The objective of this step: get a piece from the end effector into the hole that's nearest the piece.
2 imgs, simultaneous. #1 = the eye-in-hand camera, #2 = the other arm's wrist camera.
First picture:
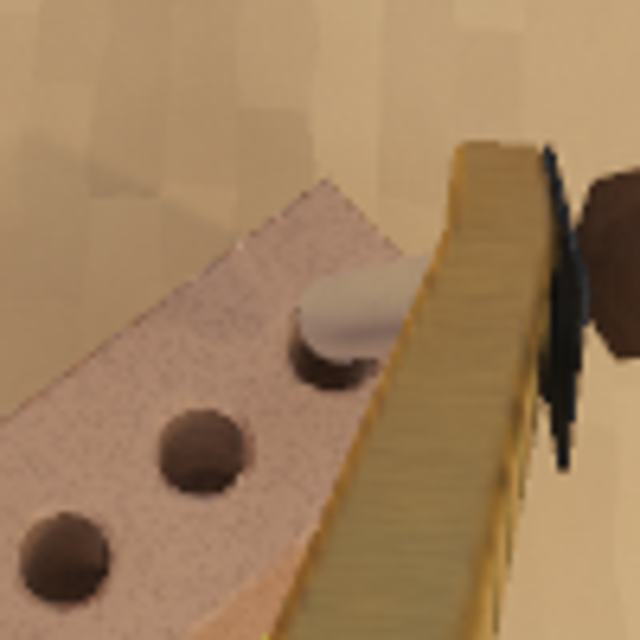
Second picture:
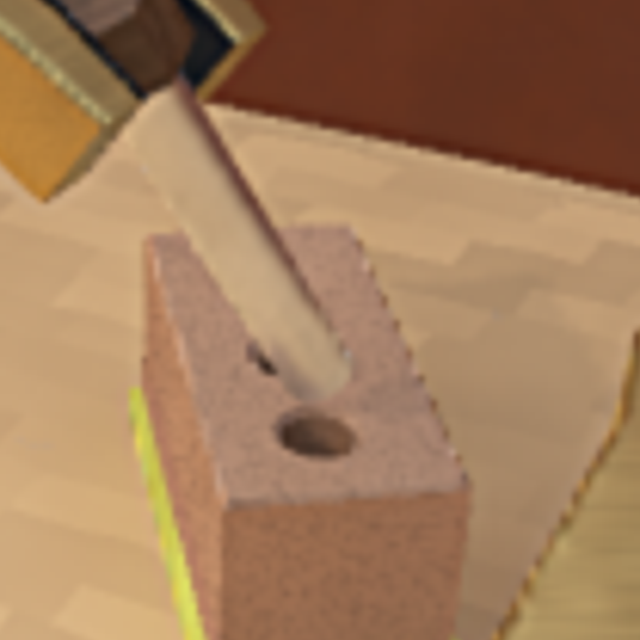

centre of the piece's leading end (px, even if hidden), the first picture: (335, 318)
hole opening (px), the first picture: (332, 345)
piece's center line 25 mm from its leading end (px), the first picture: (424, 303)
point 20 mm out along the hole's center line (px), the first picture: (337, 290)
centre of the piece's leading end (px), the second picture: (321, 376)
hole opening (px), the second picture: (319, 431)
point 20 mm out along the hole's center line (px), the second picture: (326, 329)
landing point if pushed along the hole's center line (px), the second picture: (317, 431)
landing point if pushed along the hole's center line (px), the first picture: (333, 347)
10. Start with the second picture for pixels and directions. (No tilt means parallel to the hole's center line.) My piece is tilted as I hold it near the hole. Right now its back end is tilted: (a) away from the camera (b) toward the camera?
b
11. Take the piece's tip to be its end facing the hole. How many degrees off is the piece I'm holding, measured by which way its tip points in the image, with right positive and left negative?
26°
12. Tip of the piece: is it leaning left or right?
Right.
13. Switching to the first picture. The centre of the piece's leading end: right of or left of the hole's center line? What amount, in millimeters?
0 mm
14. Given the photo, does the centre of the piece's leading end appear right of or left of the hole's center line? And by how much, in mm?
0 mm
